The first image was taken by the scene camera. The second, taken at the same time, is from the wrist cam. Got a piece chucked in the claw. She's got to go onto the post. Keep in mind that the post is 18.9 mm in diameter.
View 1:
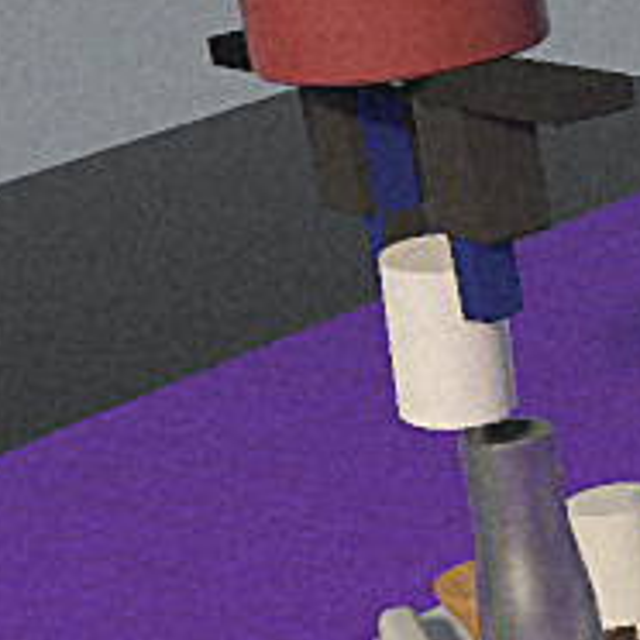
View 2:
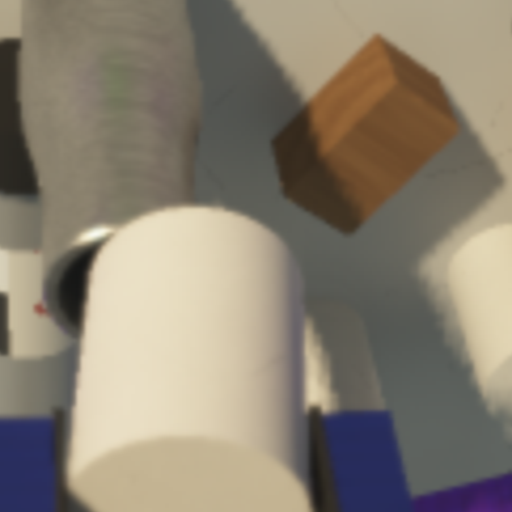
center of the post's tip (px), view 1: (504, 431)
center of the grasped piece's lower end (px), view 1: (458, 408)
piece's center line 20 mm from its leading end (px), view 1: (446, 311)
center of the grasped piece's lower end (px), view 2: (196, 288)
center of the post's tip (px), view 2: (125, 292)
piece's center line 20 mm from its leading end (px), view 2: (190, 424)
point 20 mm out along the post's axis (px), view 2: (134, 421)
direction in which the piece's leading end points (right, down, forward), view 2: [0.11, -0.63, 0.77]
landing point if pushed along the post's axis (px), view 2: (192, 257)
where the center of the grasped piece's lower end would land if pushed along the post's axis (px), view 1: (463, 432)
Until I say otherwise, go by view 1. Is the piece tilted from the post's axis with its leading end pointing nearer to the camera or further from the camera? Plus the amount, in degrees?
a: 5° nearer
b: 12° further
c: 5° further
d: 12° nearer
c
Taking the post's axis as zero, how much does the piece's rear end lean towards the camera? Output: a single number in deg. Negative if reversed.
5
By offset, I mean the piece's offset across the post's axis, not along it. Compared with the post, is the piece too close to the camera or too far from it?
Too far
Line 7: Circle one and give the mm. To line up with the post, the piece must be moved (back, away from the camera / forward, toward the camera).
Forward, toward the camera, 4.0 mm
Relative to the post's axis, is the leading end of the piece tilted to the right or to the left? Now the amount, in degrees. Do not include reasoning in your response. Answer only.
left, 4°
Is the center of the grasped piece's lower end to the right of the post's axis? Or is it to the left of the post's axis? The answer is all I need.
left
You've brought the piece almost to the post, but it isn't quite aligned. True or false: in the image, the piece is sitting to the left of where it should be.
True
